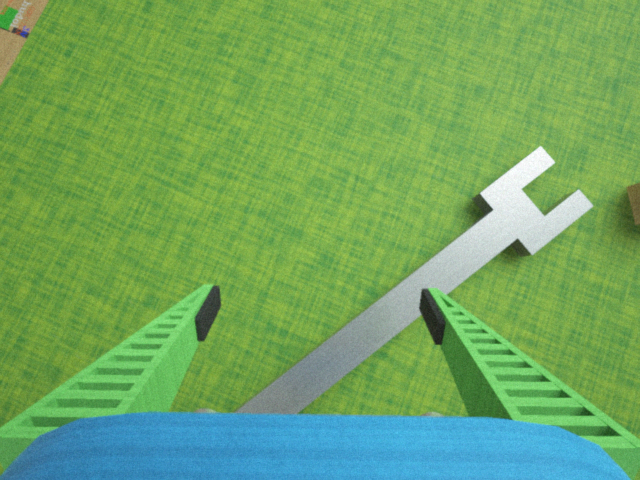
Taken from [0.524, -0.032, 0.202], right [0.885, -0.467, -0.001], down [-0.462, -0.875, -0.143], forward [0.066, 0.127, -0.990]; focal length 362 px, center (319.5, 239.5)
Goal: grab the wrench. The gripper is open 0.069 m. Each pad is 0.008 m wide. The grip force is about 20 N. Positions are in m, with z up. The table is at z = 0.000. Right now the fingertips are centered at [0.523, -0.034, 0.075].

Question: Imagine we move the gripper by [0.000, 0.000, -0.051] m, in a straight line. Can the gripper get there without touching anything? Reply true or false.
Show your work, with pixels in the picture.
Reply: Path of the gripper's tip: [320, 296] to [320, 295]
Height above the table: 0.075 m to 0.024 m
Nothing is in the way.
Answer: true

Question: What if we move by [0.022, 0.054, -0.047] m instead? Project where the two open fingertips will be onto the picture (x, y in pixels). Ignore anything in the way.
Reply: [239, 177] and [378, 179]

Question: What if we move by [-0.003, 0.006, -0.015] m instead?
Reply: [218, 283] and [394, 286]

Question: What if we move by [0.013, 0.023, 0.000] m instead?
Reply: [224, 220] and [418, 223]
